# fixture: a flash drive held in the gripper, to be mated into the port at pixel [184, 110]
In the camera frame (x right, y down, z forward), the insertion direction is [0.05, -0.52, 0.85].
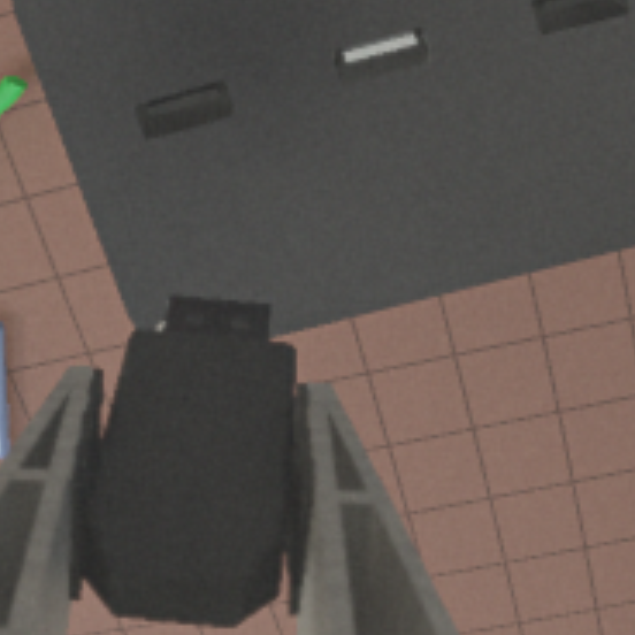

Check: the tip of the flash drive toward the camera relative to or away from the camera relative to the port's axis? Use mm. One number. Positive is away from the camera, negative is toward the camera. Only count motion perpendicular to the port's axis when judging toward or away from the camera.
14.5
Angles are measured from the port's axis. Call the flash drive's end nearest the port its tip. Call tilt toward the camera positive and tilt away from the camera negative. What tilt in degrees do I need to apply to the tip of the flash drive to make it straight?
-2°
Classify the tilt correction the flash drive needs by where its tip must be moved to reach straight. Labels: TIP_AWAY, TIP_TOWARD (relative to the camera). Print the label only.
TIP_AWAY
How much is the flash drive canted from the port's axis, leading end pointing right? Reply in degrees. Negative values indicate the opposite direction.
3
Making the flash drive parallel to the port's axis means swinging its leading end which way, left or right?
Left
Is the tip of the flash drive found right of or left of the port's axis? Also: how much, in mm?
Right, 6.5 mm
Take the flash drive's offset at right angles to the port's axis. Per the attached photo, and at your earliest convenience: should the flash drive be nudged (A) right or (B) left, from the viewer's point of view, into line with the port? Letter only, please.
B
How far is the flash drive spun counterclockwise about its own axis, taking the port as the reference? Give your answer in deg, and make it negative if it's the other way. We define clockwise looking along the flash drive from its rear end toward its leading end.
-21
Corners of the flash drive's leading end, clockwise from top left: [169, 293], [271, 303], [268, 336], [167, 327]
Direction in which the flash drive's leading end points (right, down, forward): [0.10, -0.54, 0.84]
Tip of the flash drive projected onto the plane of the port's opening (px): [224, 213]
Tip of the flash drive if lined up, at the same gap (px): [172, 197]
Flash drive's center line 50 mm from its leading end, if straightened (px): [206, 575]
